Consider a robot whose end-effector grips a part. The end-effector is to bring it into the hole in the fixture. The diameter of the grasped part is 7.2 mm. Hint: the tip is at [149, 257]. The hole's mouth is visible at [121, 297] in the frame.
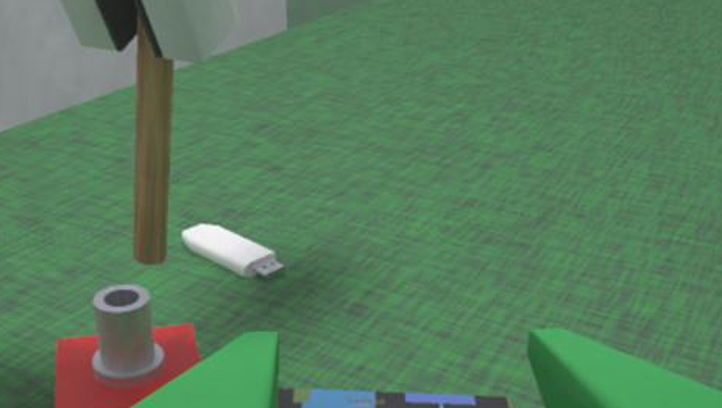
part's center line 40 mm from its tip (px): [154, 78]
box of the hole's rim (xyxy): [103, 289, 139, 306]
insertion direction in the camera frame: [0.00, 0.88, 0.47]
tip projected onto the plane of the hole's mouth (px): [155, 314]
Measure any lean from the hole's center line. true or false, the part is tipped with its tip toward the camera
false
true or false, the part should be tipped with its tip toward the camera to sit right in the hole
true
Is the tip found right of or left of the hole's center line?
right
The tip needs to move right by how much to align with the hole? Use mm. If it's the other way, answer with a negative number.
-7.2
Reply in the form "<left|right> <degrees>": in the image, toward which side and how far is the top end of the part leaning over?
right 5.9
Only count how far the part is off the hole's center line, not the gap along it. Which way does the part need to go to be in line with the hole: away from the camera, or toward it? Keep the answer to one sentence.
It needs to go away from the camera.
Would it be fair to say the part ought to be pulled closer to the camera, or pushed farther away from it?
pushed
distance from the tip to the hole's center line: 11.8 mm
